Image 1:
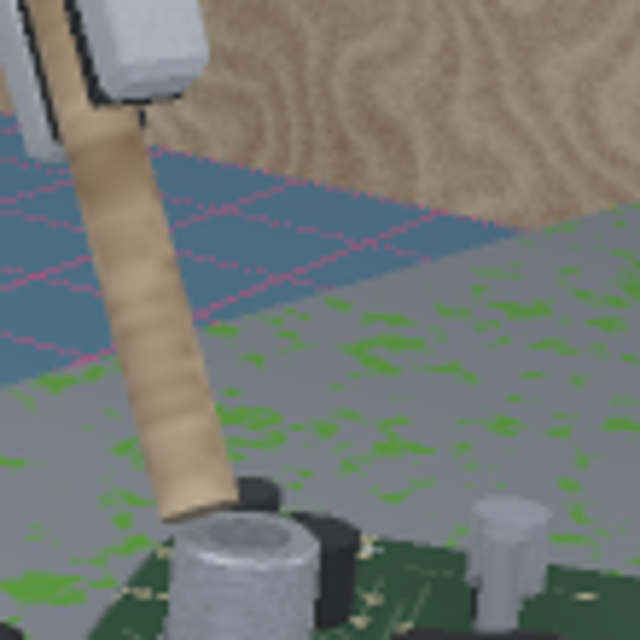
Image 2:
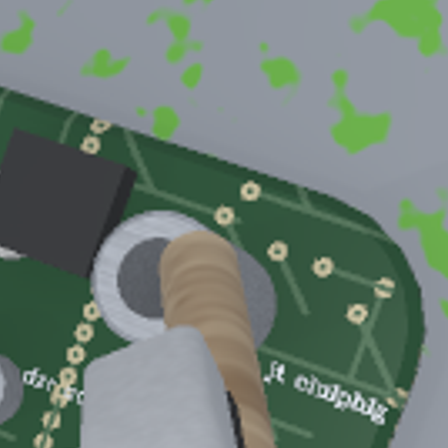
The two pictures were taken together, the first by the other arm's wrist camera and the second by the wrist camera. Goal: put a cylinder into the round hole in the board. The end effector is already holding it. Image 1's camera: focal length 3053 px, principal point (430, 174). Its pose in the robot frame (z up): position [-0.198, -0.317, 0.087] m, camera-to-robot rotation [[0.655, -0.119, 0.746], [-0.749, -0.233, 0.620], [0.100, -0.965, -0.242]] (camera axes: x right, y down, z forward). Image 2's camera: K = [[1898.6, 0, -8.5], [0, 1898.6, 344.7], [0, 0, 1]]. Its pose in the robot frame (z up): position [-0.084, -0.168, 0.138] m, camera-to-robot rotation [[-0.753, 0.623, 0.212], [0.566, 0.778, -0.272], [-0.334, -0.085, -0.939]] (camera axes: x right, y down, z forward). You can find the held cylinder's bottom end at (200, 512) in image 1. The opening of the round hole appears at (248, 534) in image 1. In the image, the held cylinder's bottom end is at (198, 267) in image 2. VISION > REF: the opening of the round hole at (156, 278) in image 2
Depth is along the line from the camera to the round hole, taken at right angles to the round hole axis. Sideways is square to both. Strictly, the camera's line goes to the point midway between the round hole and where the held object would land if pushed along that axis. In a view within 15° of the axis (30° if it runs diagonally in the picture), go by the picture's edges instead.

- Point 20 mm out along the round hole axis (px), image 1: (276, 219)
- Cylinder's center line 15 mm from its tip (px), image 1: (139, 277)
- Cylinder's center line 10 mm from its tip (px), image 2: (208, 334)
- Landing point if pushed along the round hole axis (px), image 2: (204, 270)
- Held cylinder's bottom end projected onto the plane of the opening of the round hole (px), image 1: (198, 536)
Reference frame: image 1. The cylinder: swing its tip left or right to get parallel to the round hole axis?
Left
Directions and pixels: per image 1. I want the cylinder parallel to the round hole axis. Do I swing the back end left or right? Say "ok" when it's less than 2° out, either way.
Right
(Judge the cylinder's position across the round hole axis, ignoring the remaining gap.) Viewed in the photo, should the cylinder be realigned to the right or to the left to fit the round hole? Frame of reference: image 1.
Right
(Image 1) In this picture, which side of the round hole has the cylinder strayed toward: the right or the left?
It has strayed toward the left.
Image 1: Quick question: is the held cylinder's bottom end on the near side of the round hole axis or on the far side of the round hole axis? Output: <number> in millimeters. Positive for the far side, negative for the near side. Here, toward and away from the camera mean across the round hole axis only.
-0.9
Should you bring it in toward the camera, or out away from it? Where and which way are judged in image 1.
Out away from it
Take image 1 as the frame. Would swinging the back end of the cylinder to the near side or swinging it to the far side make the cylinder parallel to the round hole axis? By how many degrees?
29° to the near side
